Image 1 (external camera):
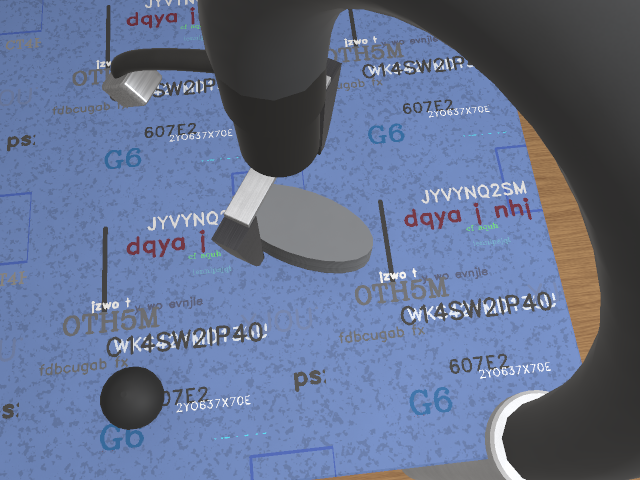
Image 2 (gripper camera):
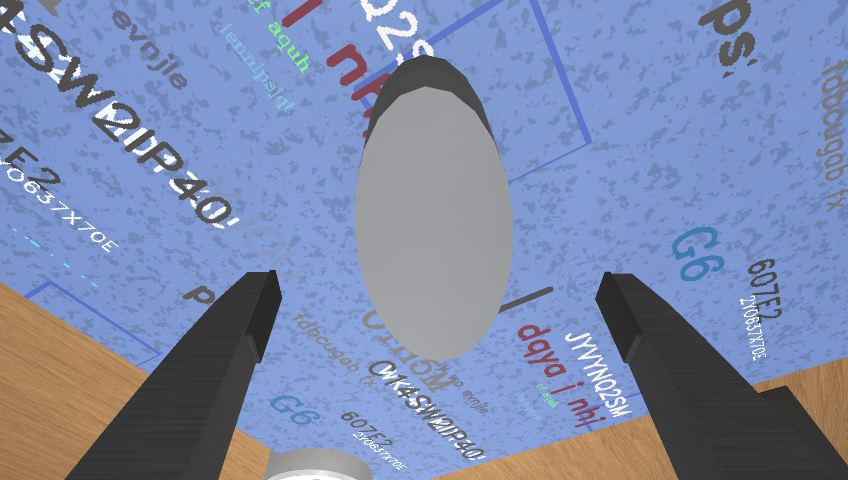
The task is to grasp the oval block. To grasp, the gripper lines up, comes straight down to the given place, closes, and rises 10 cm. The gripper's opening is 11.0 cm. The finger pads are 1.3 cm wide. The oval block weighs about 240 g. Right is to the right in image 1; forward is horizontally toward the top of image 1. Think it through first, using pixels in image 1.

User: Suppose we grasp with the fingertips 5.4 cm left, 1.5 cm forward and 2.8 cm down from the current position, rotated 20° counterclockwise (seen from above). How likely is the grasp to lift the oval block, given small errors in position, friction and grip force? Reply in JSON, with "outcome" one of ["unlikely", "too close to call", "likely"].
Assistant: Open fingertips: (222, 253) and (238, 147)
Their height above the table: 4.2 cm
Way in: clear.
Between the pads: nothing. They close 0.4 cm short of it.
Answer: {"outcome": "unlikely"}
